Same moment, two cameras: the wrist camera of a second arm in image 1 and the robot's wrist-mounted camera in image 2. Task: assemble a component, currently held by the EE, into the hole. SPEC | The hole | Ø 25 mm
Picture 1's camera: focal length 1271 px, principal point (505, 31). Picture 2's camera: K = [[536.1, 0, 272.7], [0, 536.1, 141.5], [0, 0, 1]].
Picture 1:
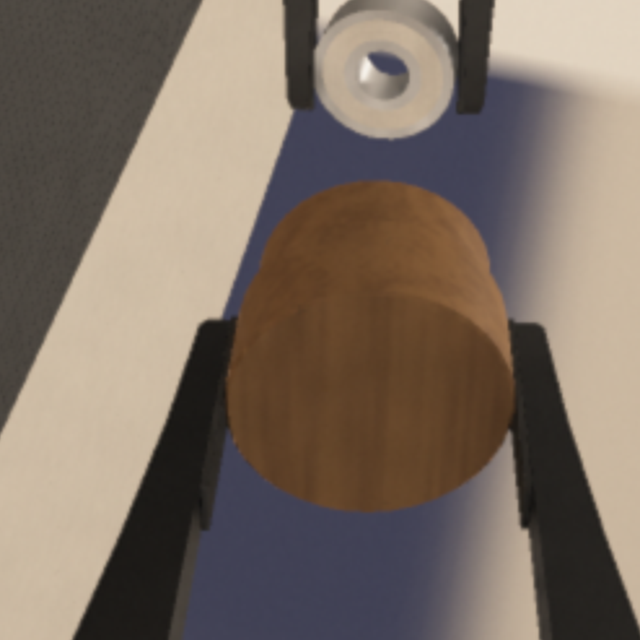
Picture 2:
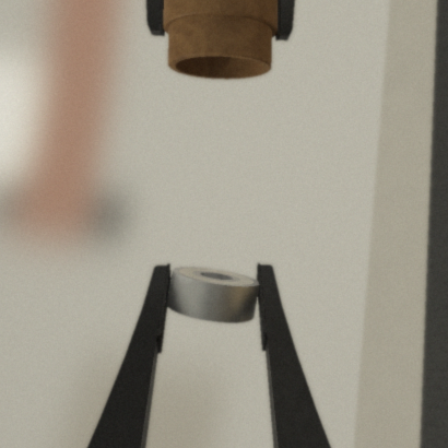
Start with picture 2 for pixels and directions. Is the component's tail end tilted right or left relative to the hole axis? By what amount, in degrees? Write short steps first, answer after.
Leading end at (216, 276)
10 mm back along its center line: (210, 312)
If it were straight, that would be at (215, 313)
The difference has a component of 5.8 px left
At about 3.68 px/mm, that's 5.8 / 3.68 = 1.6 mm
Its tail end leans asin(1.6 / 10) = 9° that way, so its leading end points right
Final answer: 9° left
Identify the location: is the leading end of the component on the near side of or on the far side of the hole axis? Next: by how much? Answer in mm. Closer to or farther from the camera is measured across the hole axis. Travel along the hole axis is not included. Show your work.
Picture 2: leading end at (216, 276), hole at (220, 68)
Picture 1: leading end at (382, 75), hole at (375, 275)
Let g be the gap along the axis, d the offset away from picture 2's camera, and s the offset to the right in picture 2
s ≈ 0.1 mm
In picture 2 it looks 56.7 mm out along the axis: 0.97 g + 0.24 d = 56.7
In picture 1 it looks 33.0 mm out along the axis: 0.61 g - 0.79 d = 33.0
Solving: g = 57.8 mm, d = 2.8 mm
Final answer: 2.8 mm to the far side
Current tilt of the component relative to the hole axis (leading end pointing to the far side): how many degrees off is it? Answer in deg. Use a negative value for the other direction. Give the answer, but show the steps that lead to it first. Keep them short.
Leading end at (216, 276)
10 mm back along its center line: (210, 312)
If it were straight, that would be at (215, 313)
The difference has a component of 0.2 px to the far side
At about 0.76 px/mm, that's 0.2 / 0.76 = 0.3 mm
Its tail end leans asin(0.3 / 10) = 2° that way, so its leading end points to the near side
Final answer: -2
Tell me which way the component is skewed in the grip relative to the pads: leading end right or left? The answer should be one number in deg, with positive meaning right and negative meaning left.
+9
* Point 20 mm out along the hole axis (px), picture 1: (379, 187)
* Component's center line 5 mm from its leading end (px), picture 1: (387, 62)
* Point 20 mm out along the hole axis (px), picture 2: (218, 138)
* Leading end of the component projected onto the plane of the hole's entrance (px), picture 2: (220, 70)
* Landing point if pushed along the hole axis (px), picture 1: (374, 292)
